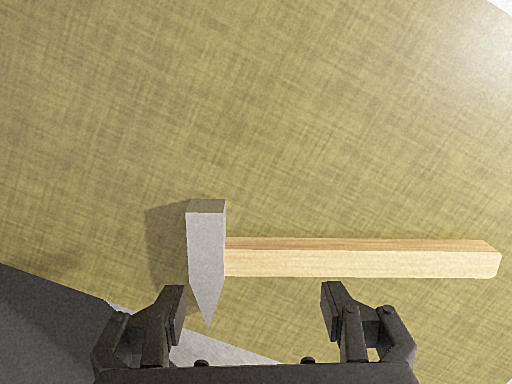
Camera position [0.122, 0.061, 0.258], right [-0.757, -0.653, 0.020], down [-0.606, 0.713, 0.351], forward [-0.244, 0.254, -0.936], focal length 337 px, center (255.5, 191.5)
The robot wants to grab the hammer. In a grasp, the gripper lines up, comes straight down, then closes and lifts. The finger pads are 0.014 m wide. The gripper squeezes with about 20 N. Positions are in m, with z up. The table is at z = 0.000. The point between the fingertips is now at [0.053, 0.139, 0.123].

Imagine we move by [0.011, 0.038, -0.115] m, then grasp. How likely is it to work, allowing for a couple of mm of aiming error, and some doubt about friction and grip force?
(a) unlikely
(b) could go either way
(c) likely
c

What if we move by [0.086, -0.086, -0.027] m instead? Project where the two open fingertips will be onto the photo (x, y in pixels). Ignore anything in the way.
[156, 23] and [307, 21]

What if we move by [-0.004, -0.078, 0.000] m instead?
[304, 186] and [455, 183]

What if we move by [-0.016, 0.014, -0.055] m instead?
[207, 269] and [306, 267]

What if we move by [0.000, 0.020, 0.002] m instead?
[161, 324] and [293, 321]

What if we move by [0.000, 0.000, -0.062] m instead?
[202, 236] and [301, 234]

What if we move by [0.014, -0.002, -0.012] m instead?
[169, 264] and [298, 261]

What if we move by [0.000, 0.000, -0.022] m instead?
[193, 270] and [312, 268]
